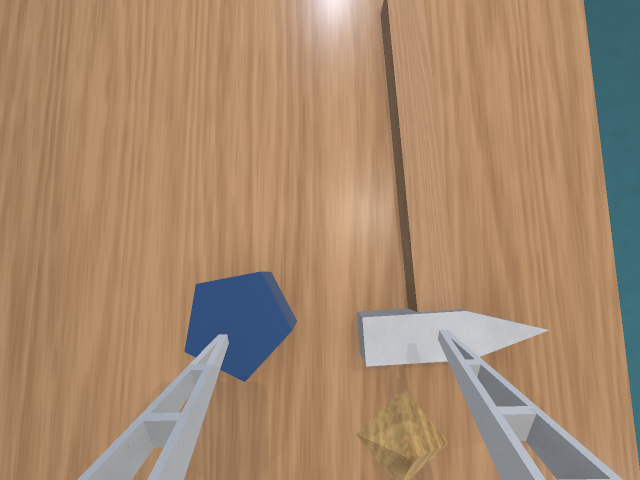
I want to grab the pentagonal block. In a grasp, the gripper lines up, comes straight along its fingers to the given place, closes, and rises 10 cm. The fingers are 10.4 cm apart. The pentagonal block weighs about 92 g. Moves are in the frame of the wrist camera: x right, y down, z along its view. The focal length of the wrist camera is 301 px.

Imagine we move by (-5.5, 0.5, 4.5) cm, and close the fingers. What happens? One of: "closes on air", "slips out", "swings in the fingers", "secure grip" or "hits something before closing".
secure grip

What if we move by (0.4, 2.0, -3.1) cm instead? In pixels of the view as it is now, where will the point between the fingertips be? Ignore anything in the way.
(346, 412)

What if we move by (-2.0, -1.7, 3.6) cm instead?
(298, 290)

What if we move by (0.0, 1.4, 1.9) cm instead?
(331, 351)

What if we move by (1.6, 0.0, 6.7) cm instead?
(351, 306)

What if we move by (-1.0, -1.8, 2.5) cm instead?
(314, 291)

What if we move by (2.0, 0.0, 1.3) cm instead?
(369, 329)

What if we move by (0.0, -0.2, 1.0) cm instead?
(332, 327)
